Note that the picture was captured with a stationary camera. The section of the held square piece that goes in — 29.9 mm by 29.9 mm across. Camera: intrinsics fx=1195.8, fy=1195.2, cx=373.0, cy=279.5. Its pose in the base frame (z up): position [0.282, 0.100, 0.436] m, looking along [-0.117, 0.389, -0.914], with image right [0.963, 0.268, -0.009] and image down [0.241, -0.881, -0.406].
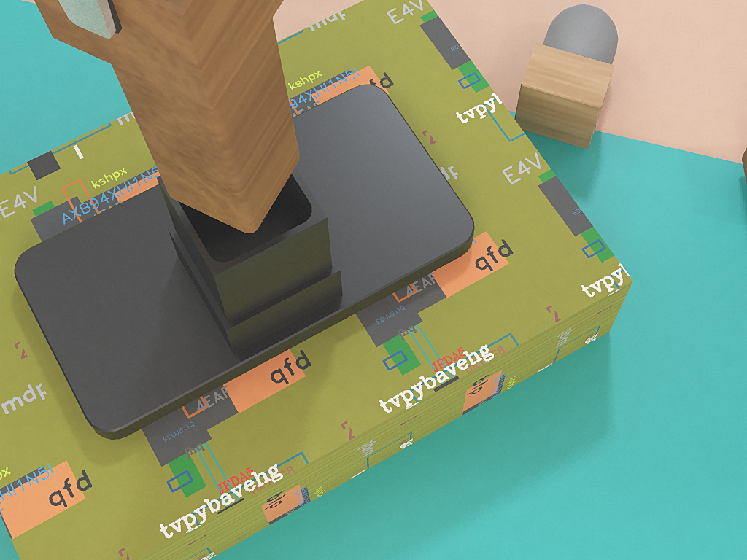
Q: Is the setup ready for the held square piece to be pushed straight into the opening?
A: No. Roll the held square piece 32 degrees clockwise, as seen from its top. Then push it straight in.

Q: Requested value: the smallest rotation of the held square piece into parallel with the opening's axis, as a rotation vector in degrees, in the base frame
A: [-2, 1, 0]

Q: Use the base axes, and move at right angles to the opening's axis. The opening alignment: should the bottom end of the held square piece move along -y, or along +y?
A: -y

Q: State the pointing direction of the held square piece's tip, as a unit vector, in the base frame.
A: [0.02, 0.04, -1.00]

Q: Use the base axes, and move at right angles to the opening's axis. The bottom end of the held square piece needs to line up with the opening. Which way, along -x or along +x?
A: +x

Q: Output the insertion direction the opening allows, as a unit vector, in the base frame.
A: [0.00, 0.00, -1.00]

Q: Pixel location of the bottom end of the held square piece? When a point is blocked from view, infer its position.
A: (234,175)

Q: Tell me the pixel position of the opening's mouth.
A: (241,197)

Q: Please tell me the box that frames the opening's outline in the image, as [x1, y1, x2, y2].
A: [165, 130, 317, 267]

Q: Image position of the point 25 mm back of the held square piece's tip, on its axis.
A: (221,133)

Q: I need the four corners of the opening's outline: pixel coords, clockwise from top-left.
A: (165,179), (264,130), (317,215), (216,267)

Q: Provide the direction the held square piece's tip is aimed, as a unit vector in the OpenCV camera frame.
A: [0.04, 0.38, 0.93]

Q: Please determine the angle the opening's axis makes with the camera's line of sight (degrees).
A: 29 degrees

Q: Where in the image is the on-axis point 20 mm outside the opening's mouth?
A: (233,164)

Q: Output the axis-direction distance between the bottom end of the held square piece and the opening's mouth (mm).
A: 11 mm

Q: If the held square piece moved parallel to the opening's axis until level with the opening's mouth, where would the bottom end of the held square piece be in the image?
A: (238,193)

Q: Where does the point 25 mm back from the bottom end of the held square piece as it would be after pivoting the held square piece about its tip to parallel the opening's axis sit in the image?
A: (224,131)

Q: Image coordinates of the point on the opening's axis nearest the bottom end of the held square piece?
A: (237,179)
